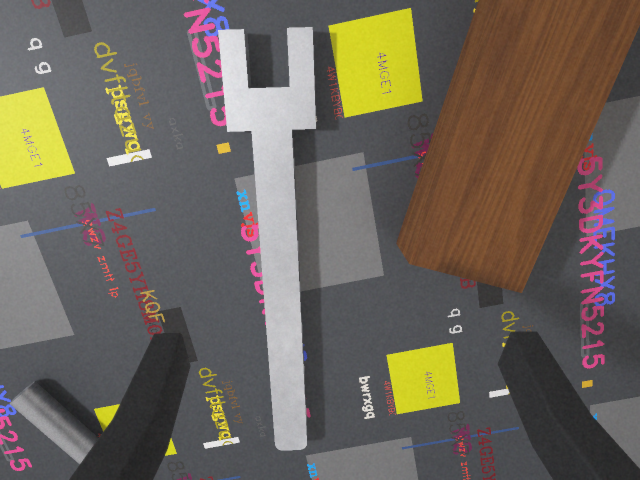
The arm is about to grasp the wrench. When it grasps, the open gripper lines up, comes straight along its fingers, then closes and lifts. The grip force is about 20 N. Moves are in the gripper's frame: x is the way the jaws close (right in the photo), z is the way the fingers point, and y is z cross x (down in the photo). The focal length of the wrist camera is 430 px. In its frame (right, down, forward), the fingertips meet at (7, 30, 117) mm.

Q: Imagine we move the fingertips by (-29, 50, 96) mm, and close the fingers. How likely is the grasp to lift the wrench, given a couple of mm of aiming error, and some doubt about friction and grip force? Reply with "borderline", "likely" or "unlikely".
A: unlikely

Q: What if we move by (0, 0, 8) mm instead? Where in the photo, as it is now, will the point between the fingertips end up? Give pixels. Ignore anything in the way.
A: (344, 326)

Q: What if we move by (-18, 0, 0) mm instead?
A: (280, 350)

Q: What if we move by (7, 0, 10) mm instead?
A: (368, 322)

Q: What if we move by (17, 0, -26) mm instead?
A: (431, 443)
